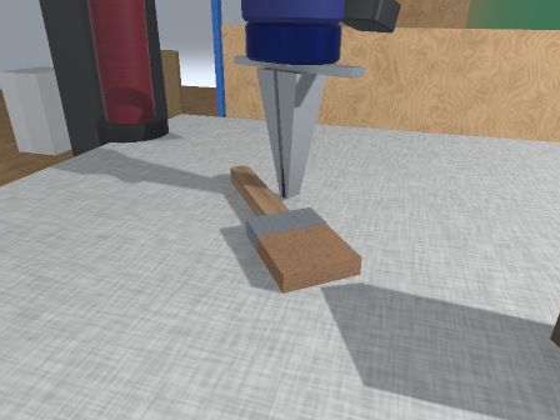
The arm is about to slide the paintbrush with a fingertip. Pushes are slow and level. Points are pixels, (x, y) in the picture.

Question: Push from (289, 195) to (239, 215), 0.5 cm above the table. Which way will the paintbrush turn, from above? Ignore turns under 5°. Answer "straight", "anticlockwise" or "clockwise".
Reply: anticlockwise
